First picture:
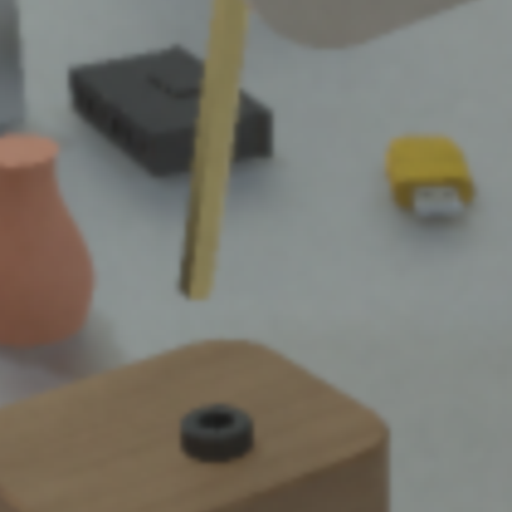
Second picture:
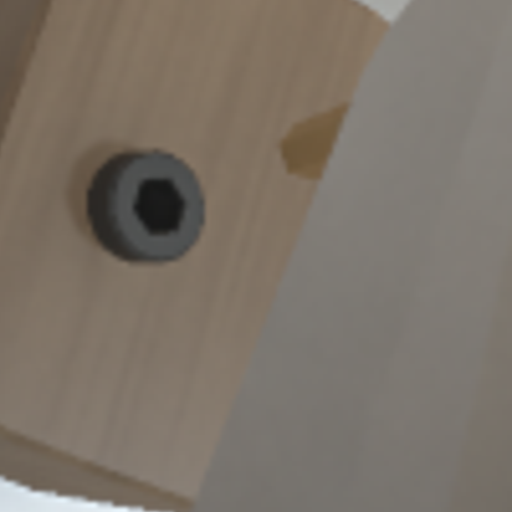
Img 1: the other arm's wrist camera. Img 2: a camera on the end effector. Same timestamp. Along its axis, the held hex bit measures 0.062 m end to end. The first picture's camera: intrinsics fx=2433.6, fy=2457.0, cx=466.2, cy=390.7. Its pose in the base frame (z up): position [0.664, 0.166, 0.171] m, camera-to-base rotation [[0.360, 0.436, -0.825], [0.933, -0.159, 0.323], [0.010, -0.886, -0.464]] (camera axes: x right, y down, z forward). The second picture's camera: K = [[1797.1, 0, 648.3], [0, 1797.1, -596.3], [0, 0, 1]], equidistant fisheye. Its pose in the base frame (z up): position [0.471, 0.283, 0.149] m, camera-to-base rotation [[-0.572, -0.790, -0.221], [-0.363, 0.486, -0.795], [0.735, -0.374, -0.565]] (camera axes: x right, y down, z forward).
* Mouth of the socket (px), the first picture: (216, 420)
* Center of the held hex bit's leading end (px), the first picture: (195, 292)
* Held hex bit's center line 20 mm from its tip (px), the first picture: (214, 141)
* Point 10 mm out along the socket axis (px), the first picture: (212, 342)
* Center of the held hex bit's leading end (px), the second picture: (304, 152)
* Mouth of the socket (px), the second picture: (160, 205)
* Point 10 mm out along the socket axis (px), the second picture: (238, 199)
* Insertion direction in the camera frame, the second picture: [-0.74, 0.37, 0.56]
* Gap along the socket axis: 17.5 mm
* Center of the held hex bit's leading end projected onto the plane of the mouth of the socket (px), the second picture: (160, 169)
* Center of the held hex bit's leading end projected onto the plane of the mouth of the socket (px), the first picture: (201, 429)
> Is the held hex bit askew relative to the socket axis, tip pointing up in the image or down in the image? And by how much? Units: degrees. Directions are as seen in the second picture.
Unclear from this view: probably between 7 deg up and 27 deg down. I'd look again from closer, or from another side.
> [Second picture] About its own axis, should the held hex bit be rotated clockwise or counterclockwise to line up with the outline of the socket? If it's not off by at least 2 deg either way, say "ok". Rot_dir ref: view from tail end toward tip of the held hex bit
Counterclockwise
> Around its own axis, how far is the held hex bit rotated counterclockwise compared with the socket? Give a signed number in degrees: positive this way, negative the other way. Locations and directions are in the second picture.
-24
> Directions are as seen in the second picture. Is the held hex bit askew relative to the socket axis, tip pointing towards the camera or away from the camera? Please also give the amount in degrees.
Hard to tell from this view: somewhere between 11 deg towards and 26 deg away. I'd look again from closer, or from another side.
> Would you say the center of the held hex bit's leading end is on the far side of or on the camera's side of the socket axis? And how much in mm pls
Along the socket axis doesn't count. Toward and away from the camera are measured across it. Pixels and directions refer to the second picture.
0.5 mm to the far side
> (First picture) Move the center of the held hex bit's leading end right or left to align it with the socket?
Right
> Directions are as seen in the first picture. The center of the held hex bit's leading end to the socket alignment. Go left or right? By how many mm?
1.7 mm right
